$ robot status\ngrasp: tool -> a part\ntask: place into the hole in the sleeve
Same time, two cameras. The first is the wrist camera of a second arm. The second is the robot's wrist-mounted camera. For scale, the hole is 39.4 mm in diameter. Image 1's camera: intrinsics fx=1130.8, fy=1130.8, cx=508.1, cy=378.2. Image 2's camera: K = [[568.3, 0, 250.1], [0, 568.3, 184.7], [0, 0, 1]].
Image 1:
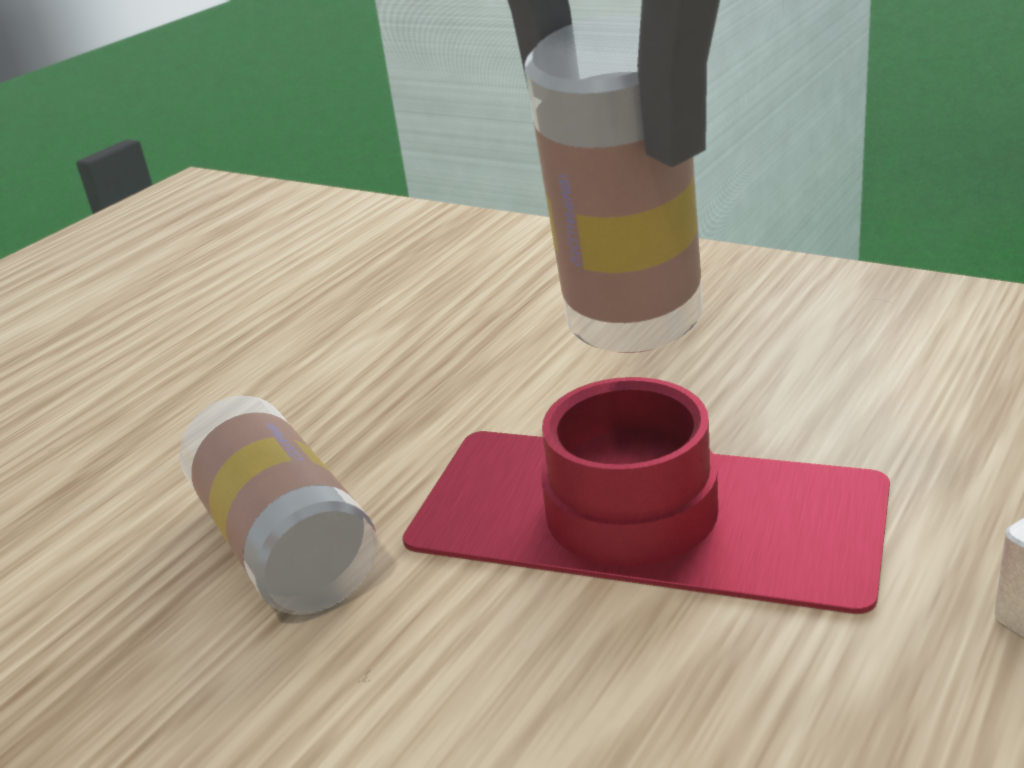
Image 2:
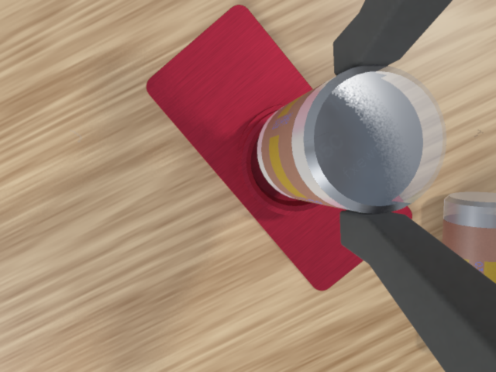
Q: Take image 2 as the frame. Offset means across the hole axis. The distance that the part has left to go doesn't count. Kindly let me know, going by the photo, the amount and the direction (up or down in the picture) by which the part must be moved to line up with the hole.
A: Down, 7.9 mm

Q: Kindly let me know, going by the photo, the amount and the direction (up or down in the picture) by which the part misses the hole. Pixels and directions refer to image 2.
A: Up, 7.9 mm

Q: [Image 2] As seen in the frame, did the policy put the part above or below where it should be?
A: Above

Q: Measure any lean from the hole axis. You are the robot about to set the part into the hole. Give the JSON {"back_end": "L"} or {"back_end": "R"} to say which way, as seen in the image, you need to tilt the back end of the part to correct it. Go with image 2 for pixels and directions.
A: {"back_end": "L"}

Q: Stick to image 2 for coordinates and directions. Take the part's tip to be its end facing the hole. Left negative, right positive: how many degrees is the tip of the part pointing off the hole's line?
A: -7.1°

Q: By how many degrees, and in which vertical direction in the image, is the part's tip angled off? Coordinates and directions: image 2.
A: 6.5° down

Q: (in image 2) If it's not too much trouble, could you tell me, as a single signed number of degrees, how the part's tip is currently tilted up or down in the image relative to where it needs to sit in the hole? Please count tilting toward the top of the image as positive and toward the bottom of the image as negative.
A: -6.5°

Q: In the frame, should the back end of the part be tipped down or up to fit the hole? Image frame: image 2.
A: down
